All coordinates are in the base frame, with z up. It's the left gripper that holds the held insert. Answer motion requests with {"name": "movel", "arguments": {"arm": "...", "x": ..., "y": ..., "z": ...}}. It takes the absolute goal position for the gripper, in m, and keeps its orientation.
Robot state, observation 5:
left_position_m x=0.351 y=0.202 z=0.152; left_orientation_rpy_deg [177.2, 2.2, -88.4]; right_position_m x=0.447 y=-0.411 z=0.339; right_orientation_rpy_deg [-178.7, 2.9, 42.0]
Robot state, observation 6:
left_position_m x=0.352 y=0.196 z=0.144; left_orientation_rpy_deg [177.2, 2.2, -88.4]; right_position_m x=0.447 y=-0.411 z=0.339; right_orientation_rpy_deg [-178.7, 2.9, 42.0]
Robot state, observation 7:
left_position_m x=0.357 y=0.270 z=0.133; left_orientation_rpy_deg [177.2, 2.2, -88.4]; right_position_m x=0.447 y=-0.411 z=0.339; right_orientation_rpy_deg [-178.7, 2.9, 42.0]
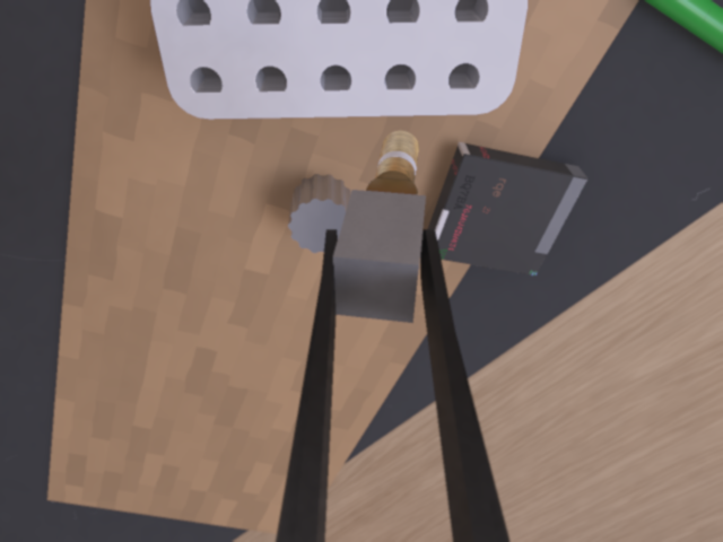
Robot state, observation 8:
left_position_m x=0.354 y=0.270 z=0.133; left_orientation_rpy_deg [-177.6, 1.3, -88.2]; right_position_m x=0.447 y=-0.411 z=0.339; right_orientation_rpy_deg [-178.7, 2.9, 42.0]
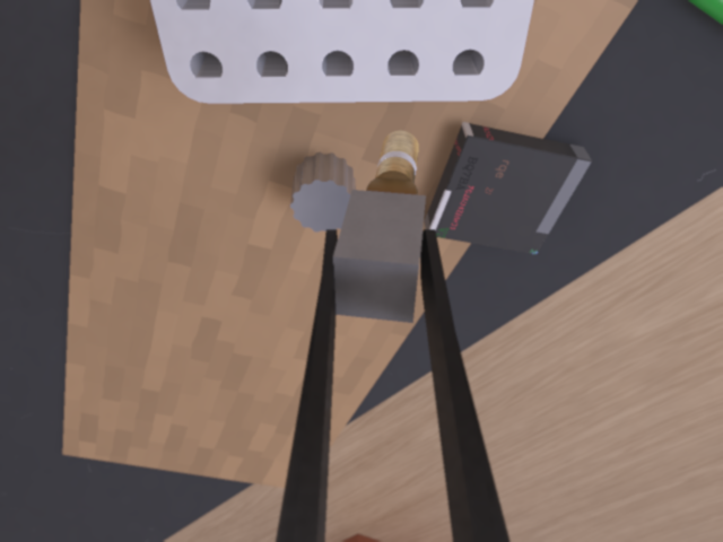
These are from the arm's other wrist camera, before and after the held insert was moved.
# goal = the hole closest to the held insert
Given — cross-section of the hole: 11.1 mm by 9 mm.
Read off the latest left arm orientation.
[-177.6, 1.3, -88.2]
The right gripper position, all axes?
x=0.447 y=-0.411 z=0.339
